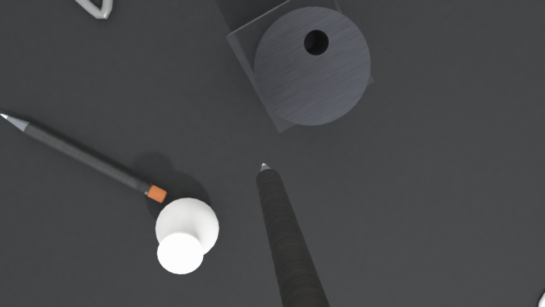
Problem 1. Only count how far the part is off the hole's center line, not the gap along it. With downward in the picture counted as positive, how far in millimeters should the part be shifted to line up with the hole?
-49 mm

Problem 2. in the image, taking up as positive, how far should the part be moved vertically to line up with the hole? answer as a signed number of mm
+49 mm

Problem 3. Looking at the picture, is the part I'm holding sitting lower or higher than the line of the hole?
lower

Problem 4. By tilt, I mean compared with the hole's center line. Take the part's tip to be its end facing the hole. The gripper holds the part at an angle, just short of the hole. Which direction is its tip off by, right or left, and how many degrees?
Left, 3 degrees

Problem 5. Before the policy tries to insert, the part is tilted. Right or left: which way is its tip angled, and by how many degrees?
Left, 3 degrees

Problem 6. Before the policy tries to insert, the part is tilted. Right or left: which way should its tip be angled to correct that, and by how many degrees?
Right, 3 degrees

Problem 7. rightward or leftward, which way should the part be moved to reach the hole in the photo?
rightward

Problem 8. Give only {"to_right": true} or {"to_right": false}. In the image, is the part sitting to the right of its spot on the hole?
{"to_right": false}

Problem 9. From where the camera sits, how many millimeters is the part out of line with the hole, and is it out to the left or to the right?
25 mm, to the left
